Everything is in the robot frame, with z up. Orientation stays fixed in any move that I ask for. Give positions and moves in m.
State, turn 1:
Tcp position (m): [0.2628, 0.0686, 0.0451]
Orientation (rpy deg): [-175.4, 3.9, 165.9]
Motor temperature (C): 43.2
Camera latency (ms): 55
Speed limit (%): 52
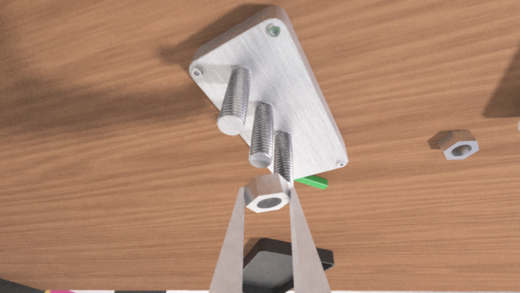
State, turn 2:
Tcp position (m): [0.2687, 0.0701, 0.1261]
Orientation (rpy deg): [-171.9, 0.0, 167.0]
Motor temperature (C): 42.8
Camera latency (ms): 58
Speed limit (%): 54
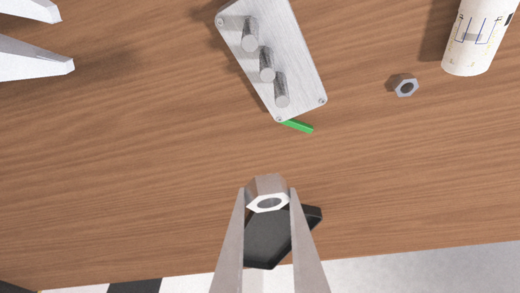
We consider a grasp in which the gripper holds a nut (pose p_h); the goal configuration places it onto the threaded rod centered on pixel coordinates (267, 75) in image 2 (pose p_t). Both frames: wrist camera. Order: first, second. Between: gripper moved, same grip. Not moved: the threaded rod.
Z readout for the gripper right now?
0.1261
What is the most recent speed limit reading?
54%
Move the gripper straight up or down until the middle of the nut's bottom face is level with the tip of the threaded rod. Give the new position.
[0.2687, 0.0701, 0.0379]
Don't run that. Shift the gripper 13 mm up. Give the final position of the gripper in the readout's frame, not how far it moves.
[0.2687, 0.0701, 0.1391]
